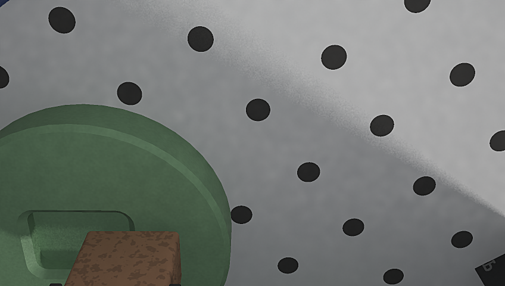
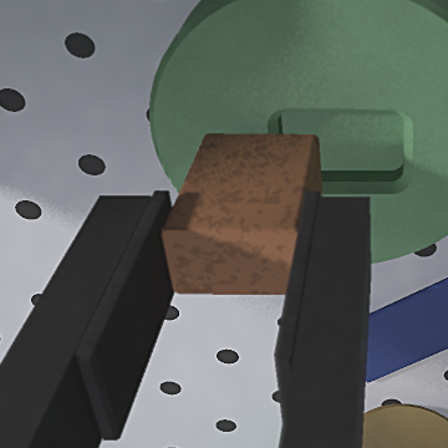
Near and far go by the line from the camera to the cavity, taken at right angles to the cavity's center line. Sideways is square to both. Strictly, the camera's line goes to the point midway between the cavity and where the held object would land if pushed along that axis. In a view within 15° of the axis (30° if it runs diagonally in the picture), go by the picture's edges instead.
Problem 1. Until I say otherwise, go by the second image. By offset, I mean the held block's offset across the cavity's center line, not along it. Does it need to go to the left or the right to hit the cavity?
right
